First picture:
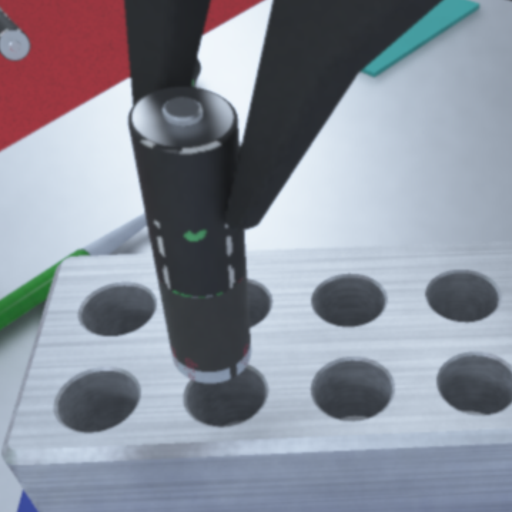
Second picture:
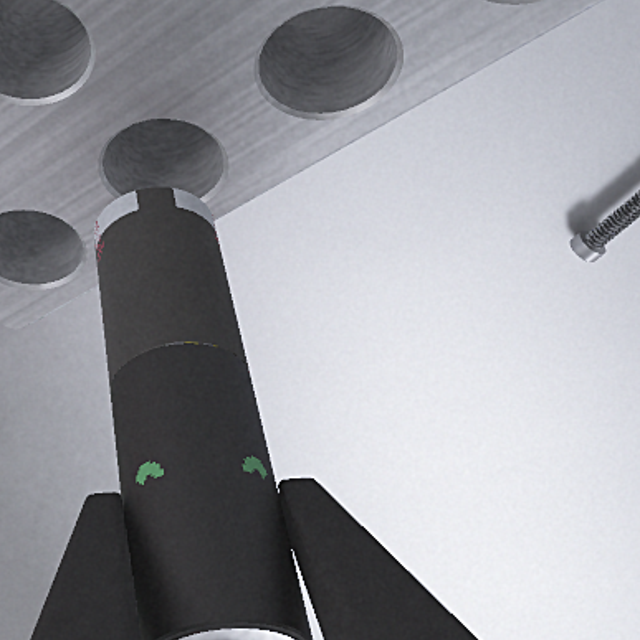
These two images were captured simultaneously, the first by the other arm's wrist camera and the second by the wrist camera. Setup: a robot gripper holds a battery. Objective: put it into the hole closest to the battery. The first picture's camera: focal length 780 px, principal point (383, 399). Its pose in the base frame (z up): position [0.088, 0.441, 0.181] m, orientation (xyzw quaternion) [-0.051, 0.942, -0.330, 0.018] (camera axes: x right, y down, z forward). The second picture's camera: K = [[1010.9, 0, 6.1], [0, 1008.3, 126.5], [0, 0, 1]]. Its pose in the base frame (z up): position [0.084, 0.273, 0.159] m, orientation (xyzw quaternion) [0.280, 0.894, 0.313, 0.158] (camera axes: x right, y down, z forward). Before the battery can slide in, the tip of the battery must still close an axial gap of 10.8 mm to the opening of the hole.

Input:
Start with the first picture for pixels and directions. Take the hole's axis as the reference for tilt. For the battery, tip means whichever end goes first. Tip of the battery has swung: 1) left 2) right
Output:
1
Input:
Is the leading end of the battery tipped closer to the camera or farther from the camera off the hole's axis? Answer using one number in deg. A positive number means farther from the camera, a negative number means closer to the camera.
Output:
+5
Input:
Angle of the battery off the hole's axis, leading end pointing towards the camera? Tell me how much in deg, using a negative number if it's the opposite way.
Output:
-5
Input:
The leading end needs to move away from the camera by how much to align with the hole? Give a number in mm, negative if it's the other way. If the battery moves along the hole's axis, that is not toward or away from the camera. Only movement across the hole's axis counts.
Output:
-1.0
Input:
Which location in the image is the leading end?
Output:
(212, 352)
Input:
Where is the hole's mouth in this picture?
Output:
(226, 393)
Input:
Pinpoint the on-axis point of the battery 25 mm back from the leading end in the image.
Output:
(200, 254)
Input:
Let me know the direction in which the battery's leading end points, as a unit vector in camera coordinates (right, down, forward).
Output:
[-0.10, 0.57, 0.81]
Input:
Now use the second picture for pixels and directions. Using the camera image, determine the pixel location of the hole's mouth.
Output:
(162, 167)
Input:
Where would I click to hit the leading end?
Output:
(153, 228)
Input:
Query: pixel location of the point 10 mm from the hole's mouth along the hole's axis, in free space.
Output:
(163, 224)
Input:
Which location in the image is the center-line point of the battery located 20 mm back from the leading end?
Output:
(176, 364)
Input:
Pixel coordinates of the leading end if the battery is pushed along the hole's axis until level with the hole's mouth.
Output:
(153, 167)
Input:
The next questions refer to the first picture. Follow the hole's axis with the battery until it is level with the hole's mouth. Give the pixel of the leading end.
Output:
(221, 390)
